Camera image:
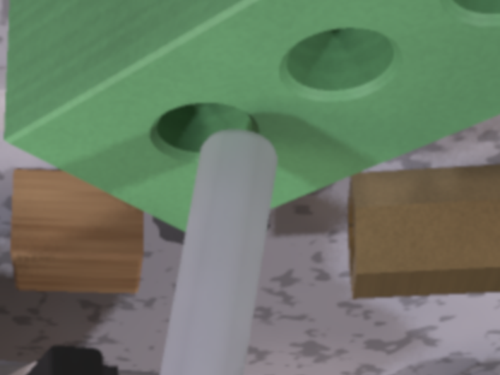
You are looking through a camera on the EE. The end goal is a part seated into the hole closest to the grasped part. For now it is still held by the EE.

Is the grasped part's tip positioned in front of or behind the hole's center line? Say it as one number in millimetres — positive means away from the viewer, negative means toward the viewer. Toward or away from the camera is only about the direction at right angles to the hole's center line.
-3
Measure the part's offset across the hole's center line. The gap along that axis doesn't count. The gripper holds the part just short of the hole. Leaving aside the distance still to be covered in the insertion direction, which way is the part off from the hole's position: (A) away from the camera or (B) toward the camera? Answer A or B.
B
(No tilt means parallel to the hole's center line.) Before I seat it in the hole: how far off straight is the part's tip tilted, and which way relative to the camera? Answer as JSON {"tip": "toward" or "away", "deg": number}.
{"tip": "away", "deg": 2}
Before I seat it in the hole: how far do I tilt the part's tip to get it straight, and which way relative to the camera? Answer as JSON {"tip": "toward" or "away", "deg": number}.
{"tip": "toward", "deg": 2}
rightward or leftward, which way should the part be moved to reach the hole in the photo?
leftward
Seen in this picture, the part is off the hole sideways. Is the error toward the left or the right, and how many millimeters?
Toward the right, 4 mm
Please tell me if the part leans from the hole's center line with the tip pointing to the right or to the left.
Right
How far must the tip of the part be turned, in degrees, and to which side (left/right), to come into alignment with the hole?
10 degrees, left
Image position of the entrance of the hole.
(204, 133)
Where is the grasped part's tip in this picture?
(240, 149)
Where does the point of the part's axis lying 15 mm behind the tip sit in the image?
(221, 258)
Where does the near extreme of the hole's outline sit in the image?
(202, 106)
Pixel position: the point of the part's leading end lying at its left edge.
(205, 145)
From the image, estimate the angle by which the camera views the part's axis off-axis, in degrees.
58°
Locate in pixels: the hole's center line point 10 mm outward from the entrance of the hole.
(205, 204)
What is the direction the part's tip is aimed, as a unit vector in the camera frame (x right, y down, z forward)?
[0.17, -0.95, 0.27]
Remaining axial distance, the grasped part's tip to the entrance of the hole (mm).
4 mm
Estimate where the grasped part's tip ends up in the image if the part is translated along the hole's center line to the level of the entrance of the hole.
(239, 118)
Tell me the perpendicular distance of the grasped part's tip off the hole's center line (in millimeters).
5 mm
